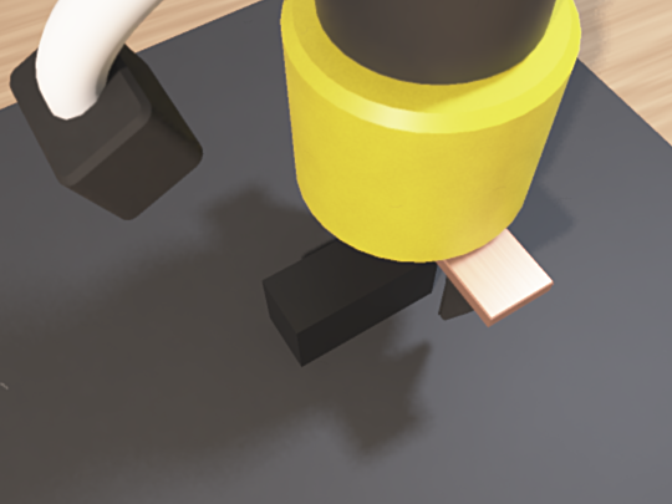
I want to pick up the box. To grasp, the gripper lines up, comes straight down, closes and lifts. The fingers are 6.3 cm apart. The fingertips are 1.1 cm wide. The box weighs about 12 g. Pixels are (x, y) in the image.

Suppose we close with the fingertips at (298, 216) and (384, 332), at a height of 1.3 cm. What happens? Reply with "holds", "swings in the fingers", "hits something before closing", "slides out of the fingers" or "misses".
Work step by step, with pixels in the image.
Way in: clear.
The fingers overlap it by 1.7 cm from their tips.
Width at the pads: 2.4 cm
Once gripped, the pads press on it head-on.
Weight: about 12 g
Center of mass: (351, 287), 0.1 cm horizontally from the middle of where it's gripped
The pads can hold that.
Answer: holds
